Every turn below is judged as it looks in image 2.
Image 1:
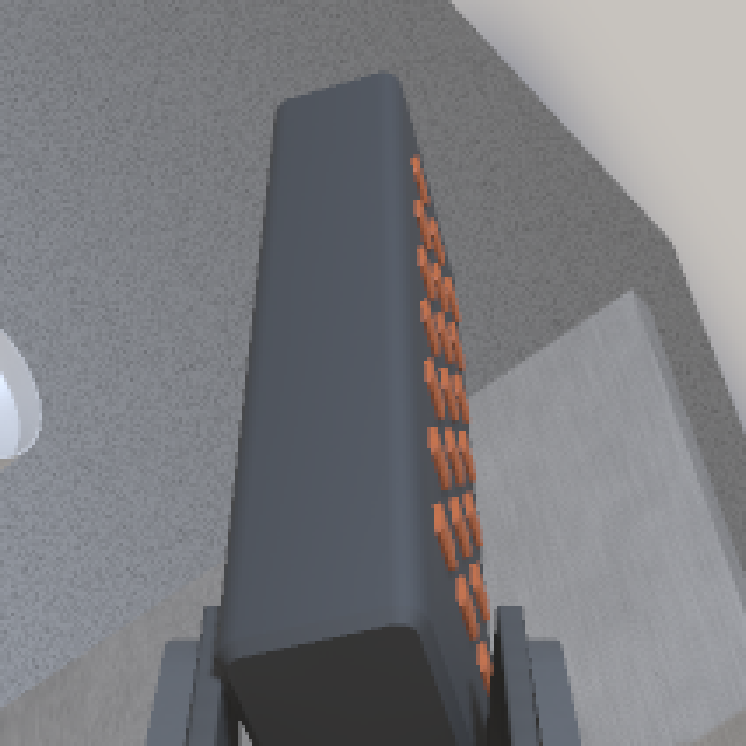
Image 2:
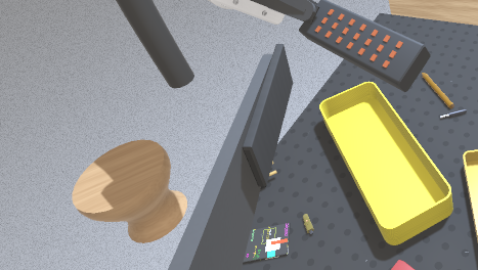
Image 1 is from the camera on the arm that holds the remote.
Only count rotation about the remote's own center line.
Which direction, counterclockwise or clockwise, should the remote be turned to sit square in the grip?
Counterclockwise

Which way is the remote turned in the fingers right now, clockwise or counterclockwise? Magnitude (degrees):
Clockwise, 16°

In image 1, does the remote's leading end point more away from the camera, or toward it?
Away
